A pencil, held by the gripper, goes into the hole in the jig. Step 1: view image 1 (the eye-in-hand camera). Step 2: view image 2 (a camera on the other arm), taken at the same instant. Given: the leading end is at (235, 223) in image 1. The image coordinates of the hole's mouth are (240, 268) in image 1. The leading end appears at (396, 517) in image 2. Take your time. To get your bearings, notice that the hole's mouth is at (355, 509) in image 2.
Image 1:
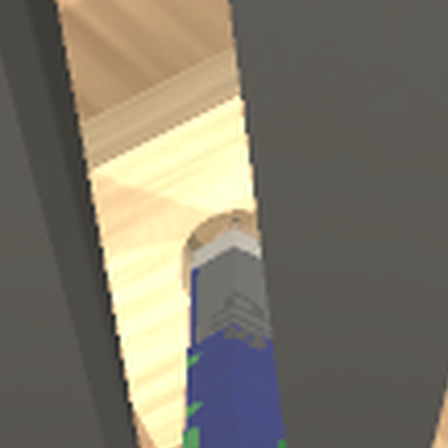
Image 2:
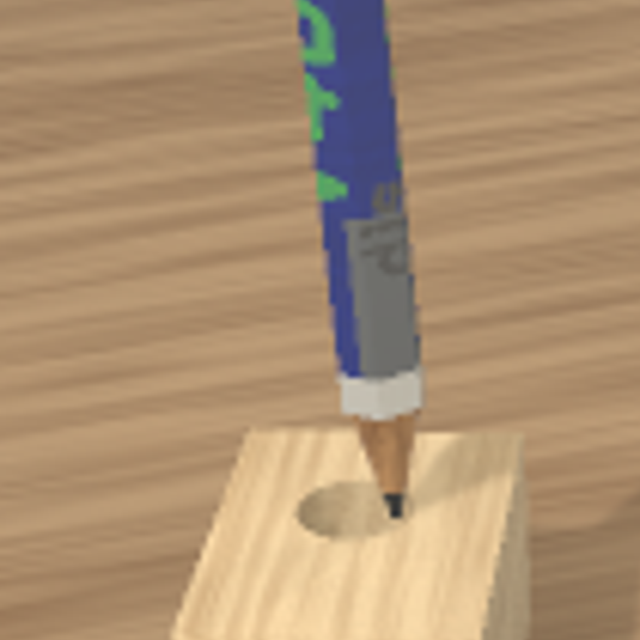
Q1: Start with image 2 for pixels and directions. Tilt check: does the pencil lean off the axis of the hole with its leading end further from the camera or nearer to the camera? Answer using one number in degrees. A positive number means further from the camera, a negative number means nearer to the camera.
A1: -1

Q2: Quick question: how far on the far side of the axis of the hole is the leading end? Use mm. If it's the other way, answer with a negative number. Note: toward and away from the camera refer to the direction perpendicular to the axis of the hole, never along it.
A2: -3

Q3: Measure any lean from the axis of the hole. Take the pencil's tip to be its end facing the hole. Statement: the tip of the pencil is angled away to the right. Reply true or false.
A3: true

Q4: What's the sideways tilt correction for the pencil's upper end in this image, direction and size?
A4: Right, 2°
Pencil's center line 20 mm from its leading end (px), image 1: (235, 298)
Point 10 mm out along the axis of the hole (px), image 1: (240, 301)
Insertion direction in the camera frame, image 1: [-0.01, -0.35, 0.94]
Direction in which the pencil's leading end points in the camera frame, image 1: [-0.02, -0.39, 0.92]
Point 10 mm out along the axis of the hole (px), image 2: (350, 427)
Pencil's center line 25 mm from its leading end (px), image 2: (373, 305)
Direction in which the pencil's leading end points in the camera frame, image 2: [0.06, 0.91, 0.41]
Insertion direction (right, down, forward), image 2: [0.01, 0.90, 0.43]
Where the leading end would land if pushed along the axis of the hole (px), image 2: (396, 518)
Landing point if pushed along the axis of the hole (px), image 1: (235, 222)

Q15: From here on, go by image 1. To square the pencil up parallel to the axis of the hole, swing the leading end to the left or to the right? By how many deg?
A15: 0°
